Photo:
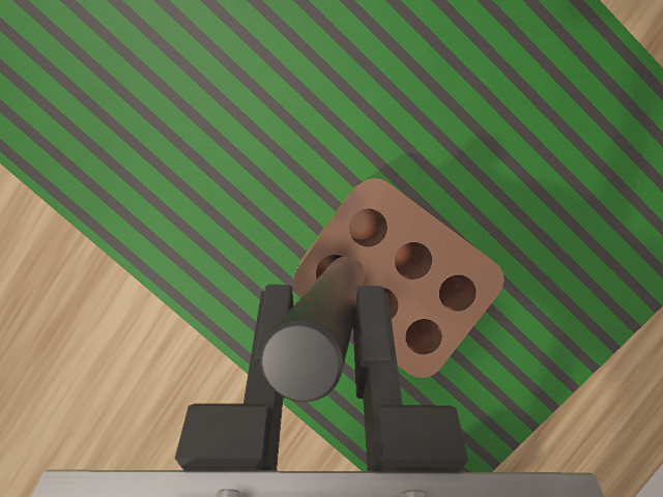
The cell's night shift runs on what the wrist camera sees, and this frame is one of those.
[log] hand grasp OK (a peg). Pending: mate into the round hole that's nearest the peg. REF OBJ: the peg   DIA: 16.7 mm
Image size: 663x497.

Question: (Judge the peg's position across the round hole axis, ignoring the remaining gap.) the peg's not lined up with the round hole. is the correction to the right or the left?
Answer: to the left
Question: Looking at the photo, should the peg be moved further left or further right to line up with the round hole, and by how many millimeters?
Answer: Further left, 5.1 mm
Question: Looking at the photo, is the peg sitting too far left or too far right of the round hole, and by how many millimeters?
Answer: Too far right, 5.1 mm
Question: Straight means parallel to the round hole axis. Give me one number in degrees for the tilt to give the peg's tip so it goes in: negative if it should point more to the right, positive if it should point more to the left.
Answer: +8°
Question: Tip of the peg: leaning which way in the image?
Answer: Right
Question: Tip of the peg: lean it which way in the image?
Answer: Left
